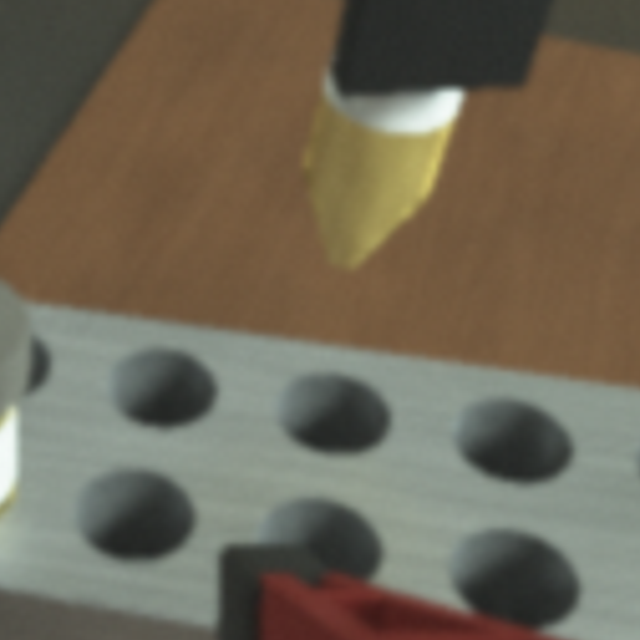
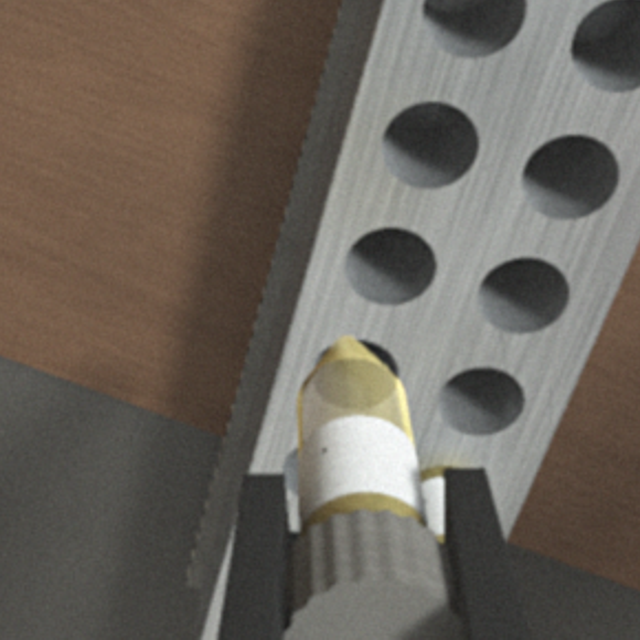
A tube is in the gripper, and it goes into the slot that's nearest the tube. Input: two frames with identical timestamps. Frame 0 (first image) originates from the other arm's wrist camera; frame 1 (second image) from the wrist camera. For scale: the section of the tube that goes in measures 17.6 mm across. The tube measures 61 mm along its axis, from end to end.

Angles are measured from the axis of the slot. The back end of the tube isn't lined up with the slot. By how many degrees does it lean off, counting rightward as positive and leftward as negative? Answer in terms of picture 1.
+3°
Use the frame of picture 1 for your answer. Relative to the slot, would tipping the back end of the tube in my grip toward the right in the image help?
No
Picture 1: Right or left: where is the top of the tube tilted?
right
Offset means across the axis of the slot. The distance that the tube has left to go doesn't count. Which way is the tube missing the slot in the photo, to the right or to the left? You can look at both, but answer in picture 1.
It's missing it to the left.
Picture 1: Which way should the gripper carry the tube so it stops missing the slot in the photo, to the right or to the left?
It should carry it to the right.
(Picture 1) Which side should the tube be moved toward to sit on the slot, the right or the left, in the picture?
right
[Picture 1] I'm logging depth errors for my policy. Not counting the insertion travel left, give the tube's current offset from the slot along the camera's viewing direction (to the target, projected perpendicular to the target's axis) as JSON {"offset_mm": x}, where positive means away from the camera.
{"offset_mm": 9}
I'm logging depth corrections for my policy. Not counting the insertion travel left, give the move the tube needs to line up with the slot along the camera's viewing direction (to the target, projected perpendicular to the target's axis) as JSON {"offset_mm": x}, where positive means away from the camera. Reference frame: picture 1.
{"offset_mm": -9}
